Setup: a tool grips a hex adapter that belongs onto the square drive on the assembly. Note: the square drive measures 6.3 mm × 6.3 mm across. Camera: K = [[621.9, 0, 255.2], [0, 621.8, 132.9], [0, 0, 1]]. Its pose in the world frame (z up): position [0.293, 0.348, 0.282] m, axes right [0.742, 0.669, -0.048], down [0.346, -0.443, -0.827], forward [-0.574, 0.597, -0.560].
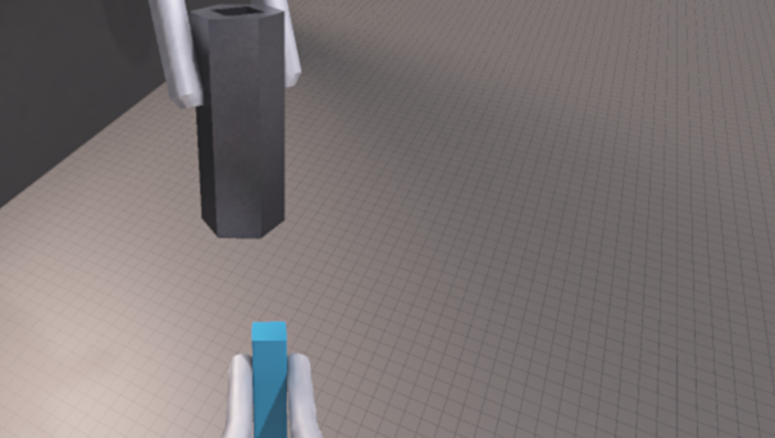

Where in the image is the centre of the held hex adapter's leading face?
(243, 220)

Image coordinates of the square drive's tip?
(269, 331)

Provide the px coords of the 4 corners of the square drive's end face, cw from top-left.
(252, 321), (285, 321), (287, 340), (251, 340)

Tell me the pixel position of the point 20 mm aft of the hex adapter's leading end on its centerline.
(240, 114)

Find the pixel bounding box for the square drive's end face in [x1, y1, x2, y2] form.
[251, 321, 287, 340]

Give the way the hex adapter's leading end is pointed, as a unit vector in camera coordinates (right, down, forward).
[0.02, 0.93, 0.36]

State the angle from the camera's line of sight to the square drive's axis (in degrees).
58

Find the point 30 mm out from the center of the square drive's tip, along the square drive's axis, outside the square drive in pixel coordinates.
(267, 175)

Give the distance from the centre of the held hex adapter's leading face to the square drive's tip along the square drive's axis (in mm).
21.5

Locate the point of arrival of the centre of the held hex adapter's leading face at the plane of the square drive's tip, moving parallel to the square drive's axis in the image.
(245, 329)

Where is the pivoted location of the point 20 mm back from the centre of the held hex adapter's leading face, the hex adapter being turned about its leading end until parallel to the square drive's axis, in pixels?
(240, 110)

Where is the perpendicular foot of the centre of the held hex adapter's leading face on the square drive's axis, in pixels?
(268, 221)

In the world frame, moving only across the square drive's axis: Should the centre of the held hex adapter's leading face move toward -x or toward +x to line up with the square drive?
+x

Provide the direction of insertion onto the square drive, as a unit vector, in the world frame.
[0.21, -0.28, -0.94]

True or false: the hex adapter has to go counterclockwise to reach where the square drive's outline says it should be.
False.

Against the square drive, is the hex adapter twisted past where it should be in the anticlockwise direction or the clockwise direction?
anticlockwise

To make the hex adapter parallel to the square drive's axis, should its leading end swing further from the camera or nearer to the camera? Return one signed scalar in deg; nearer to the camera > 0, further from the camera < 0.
7

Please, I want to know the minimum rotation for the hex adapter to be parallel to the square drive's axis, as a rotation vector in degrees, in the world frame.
[-5, -5, 0]
